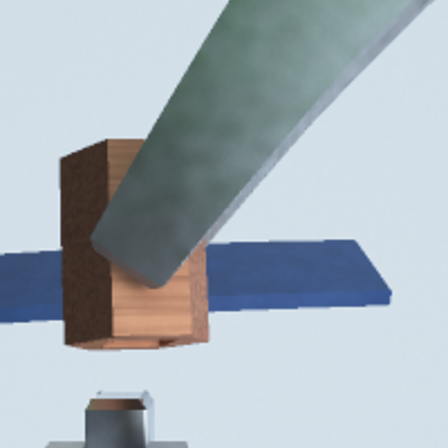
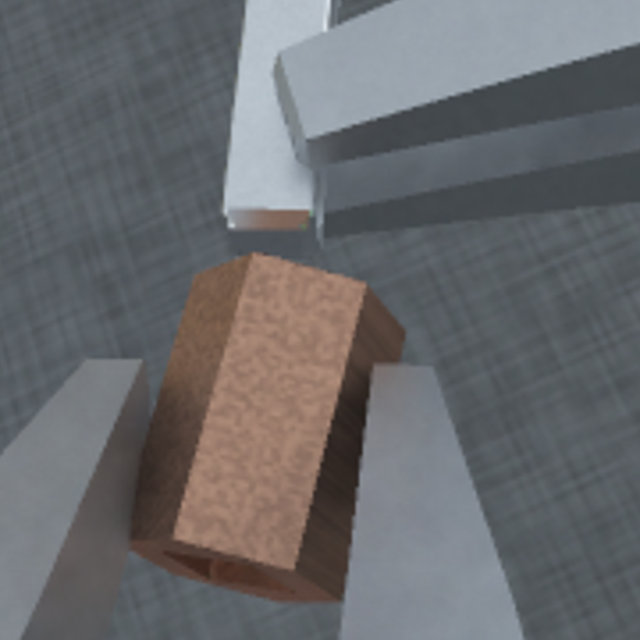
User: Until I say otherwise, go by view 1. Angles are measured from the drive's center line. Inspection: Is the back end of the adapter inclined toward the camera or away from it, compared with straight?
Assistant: The back end is inclined 11° away from the camera.
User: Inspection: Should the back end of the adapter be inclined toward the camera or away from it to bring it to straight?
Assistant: The back end should be inclined 11° toward the camera.
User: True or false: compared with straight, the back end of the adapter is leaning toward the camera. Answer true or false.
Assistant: false
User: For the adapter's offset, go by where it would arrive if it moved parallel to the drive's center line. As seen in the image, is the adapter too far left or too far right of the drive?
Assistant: Too far right
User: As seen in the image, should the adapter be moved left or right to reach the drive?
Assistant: Left
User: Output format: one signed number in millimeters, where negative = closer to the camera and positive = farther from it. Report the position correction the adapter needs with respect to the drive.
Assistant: 5.8
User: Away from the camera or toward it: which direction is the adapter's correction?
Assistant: Away from the camera.
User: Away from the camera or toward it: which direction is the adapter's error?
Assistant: Toward the camera.
